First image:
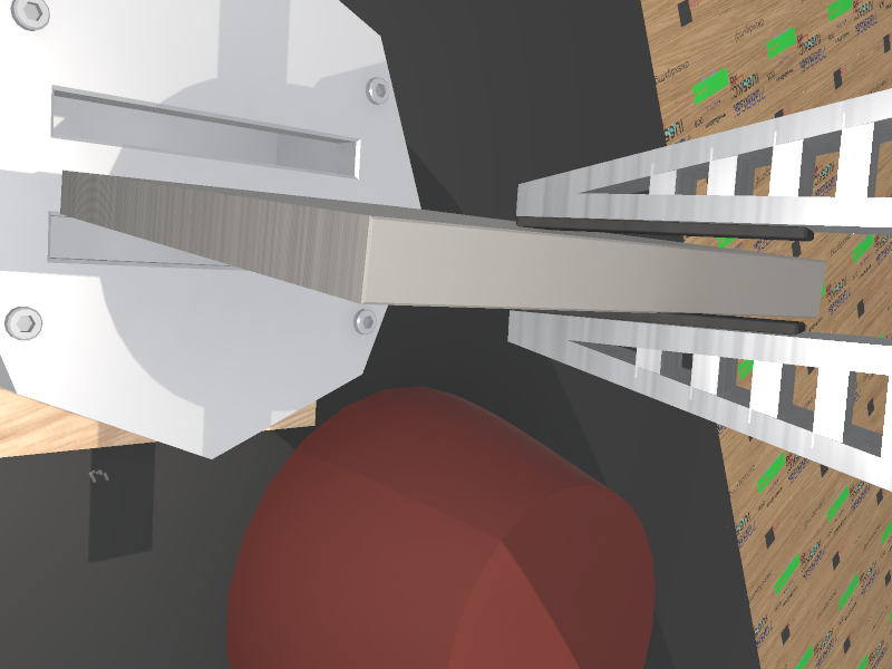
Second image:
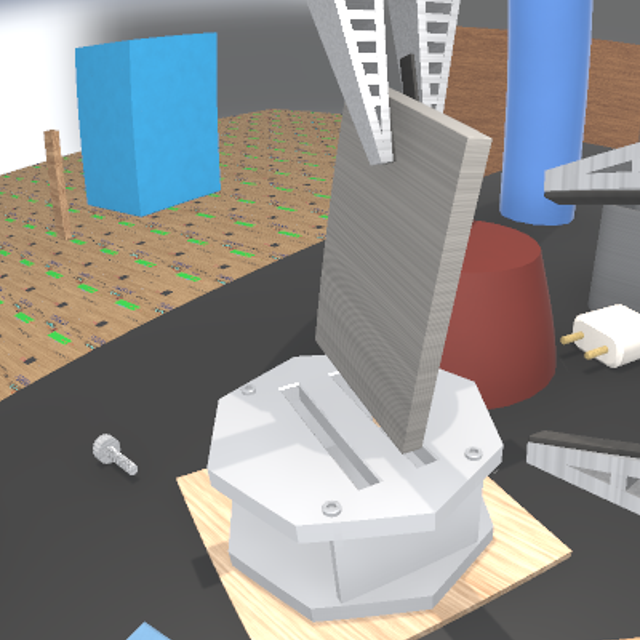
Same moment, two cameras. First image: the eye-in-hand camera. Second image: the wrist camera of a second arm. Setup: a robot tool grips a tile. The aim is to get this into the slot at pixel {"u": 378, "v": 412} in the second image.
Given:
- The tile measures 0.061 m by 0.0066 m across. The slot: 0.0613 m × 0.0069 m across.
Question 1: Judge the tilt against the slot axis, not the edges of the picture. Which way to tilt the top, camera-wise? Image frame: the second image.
Away from the camera.

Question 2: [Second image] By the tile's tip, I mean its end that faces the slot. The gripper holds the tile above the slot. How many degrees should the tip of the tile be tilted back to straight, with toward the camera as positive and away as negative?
+5°

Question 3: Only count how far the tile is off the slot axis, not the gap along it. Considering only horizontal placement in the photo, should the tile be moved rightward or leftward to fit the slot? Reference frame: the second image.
It should be moved rightward.

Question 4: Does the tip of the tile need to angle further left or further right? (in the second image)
Further right

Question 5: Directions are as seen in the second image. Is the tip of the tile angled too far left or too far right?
Too far left

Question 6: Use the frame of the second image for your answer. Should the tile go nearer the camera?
No

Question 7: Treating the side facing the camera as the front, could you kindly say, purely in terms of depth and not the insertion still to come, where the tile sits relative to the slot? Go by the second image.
In front of it

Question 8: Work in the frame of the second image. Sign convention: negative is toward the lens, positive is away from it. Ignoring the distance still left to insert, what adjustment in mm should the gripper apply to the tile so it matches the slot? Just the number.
5.3
